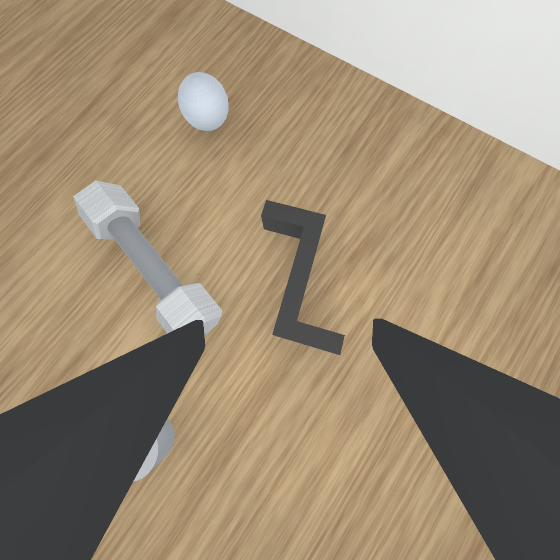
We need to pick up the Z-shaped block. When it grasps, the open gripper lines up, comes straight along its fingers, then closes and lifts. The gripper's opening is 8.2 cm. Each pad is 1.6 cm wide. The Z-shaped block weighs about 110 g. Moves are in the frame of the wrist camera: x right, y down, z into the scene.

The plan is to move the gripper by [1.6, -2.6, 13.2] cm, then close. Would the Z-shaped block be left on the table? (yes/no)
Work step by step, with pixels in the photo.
Open fingertips: [259, 280] and [342, 279]
Their height above the table: 1.4 cm
Way in: clear.
The fingers overlap it by 2.4 cm from their tips.
Width at the pads: 2.4 cm
Once gripped, the pads press on it head-on.
Weight: about 110 g
Center of mass: [299, 276]
The pads can hold that.
Answer: no
